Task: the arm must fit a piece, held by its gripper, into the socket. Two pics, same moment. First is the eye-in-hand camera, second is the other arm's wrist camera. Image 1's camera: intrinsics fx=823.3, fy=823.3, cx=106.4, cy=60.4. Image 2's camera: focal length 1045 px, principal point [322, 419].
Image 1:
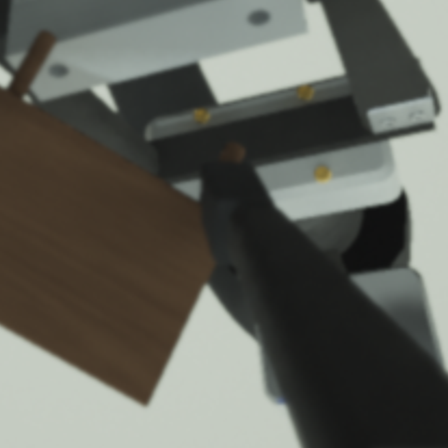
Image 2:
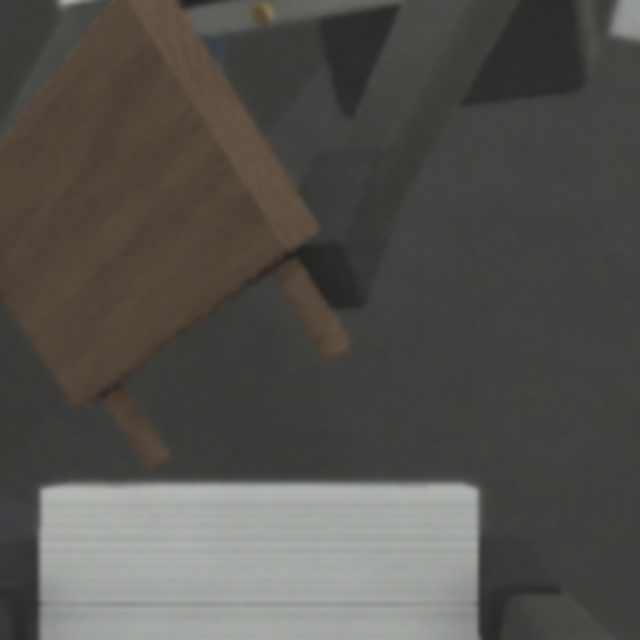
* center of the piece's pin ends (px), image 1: [144, 90]
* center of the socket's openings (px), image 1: [154, 45]
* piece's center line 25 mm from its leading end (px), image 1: [83, 204]
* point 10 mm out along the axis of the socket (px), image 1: [156, 85]
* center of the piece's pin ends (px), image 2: [242, 416]
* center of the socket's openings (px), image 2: [262, 486]
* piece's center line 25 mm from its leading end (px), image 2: [145, 266]
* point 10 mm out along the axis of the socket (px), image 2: [262, 415]
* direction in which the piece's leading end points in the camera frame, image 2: [0.54, 0.84, 0.07]
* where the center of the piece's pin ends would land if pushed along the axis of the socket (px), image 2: [242, 486]
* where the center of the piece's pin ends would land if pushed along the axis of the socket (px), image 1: [143, 51]
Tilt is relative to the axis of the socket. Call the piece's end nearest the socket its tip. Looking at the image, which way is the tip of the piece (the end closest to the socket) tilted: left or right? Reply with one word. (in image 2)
right
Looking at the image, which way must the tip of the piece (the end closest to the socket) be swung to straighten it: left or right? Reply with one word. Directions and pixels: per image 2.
left
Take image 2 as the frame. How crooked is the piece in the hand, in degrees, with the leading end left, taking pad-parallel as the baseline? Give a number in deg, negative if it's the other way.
-27
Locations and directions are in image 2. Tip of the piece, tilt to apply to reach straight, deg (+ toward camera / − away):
4°
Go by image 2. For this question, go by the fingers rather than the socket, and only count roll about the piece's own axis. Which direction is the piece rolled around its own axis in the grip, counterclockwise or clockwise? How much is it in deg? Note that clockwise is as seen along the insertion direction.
14 degrees clockwise
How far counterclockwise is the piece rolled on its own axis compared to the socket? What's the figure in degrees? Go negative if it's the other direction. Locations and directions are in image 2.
-42
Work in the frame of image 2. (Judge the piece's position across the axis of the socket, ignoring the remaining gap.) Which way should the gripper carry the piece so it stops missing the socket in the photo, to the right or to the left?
It should carry it to the right.
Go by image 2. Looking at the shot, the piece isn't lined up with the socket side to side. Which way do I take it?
Right
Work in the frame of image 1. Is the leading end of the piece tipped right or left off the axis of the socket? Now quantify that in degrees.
29 degrees right
